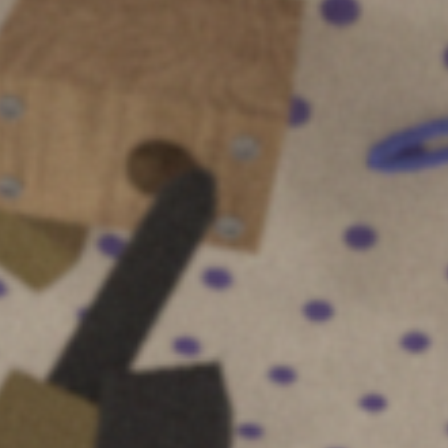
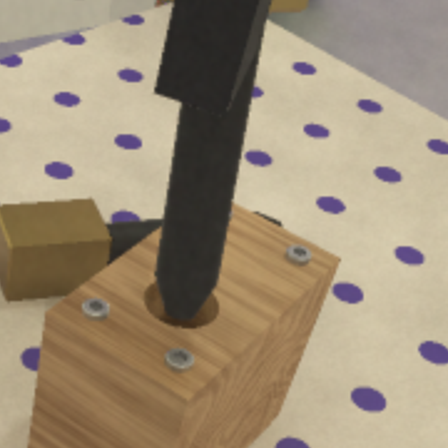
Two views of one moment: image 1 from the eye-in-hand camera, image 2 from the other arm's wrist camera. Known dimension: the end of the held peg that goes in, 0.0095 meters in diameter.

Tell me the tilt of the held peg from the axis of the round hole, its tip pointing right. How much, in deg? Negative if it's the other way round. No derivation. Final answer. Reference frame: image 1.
15
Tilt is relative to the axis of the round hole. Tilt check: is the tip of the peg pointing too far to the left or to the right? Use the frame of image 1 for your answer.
right
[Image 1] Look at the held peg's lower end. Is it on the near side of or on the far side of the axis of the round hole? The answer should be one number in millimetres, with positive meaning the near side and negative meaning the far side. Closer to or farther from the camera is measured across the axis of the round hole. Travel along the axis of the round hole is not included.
3.9
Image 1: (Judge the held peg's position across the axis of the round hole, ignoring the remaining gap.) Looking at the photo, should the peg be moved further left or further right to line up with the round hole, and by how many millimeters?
Further left, 6.4 mm
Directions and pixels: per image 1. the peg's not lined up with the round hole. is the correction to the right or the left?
to the left
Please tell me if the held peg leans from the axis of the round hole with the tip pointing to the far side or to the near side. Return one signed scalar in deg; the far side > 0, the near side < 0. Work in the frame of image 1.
-14
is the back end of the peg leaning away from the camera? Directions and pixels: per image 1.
yes
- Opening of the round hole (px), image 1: [162, 170]
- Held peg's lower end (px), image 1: [204, 176]
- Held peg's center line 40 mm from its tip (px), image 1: [76, 394]
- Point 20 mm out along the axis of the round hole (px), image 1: [138, 258]
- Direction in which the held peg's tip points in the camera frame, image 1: [0.37, -0.80, 0.47]
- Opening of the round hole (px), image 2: [181, 302]
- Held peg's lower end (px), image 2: [180, 314]
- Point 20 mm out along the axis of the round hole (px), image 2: [209, 195]
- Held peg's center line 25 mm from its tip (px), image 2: [208, 145]
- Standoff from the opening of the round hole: 3.7 mm
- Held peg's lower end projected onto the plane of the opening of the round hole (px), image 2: [175, 332]
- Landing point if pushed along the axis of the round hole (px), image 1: [207, 161]
